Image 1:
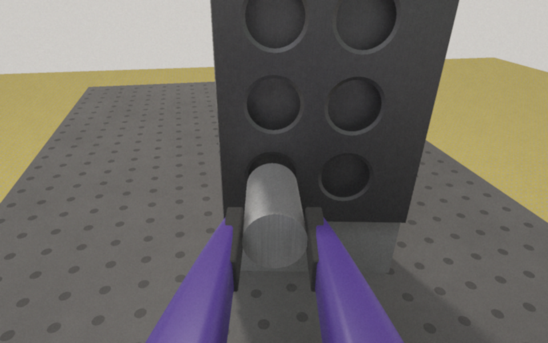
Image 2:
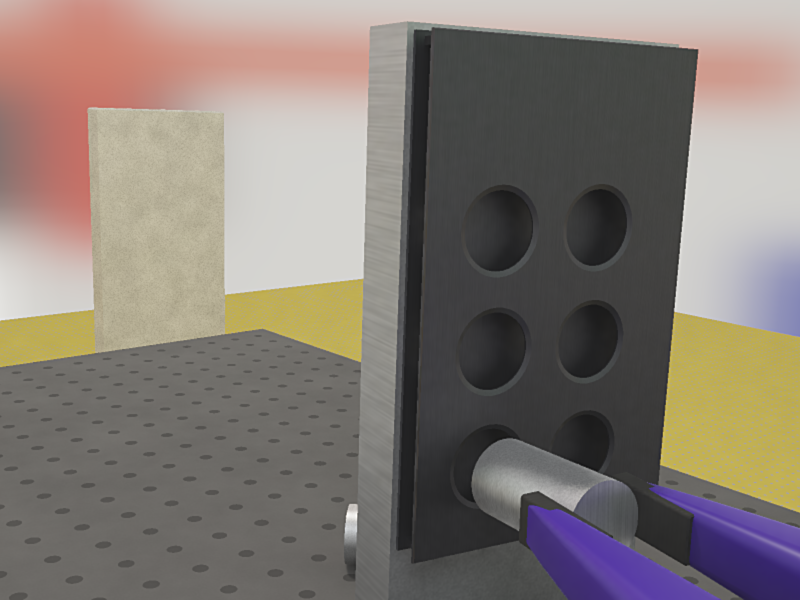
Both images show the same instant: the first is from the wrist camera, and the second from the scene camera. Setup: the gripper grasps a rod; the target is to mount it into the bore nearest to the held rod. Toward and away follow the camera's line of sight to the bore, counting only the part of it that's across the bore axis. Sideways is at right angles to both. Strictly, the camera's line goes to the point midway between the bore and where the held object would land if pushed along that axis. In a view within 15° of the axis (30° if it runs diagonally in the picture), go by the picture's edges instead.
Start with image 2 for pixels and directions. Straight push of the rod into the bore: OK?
No. Tilt the rod's rear end 4° toward the bottom of the picture, pivoting on its tip. Then slide it straight in.
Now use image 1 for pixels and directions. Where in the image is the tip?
x=272, y=186
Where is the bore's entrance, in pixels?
x=272, y=176
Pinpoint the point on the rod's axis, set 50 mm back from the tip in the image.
x=274, y=237
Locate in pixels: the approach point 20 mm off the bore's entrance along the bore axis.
x=272, y=194
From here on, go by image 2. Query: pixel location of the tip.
x=504, y=477
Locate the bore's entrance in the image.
x=488, y=466
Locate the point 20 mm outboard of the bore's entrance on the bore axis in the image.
x=518, y=485
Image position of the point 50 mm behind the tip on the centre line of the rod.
x=596, y=520
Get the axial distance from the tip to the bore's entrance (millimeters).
11 mm
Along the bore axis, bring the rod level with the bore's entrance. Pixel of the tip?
x=487, y=467
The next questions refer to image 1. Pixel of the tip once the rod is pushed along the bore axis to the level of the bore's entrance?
x=272, y=176
